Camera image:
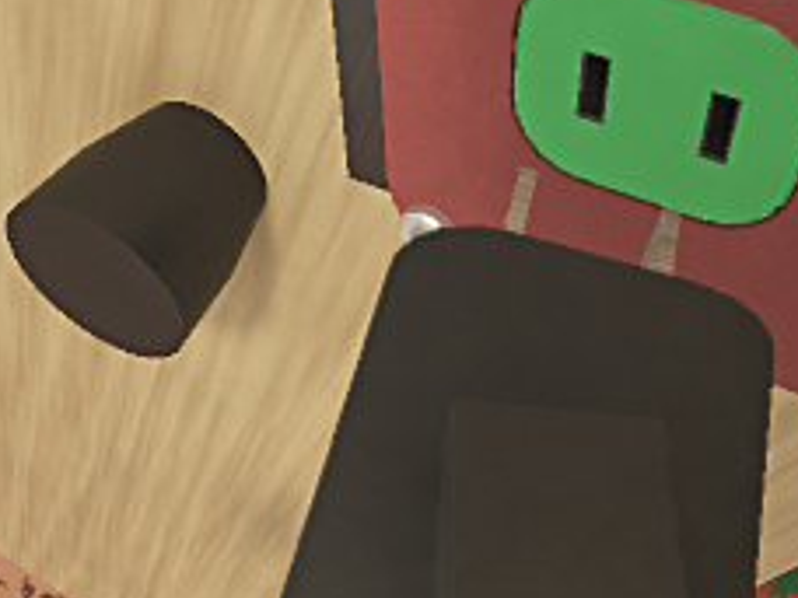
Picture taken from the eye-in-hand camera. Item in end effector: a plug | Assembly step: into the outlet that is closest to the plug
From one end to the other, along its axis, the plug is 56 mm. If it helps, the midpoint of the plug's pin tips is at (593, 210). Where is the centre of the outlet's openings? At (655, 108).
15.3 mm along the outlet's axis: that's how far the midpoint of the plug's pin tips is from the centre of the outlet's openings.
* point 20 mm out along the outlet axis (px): (573, 246)
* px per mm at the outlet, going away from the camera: 8.5
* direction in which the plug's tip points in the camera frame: [0.19, -0.82, 0.53]
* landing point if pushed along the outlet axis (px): (654, 107)
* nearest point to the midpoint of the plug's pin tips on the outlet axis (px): (593, 211)
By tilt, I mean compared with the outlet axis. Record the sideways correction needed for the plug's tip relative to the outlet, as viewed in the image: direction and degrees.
Right, 14°
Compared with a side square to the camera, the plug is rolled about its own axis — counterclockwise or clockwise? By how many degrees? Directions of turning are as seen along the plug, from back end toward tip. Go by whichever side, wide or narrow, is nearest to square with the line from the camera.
6° clockwise
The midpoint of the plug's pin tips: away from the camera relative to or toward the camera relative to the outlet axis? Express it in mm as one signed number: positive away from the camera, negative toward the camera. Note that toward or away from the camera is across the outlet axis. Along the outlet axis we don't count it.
0
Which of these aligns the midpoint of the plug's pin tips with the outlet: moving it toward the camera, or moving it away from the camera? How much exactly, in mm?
0 mm
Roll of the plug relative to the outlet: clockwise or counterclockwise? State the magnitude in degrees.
9° clockwise
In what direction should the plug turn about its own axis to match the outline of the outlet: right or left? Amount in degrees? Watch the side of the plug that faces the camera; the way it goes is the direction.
9° left
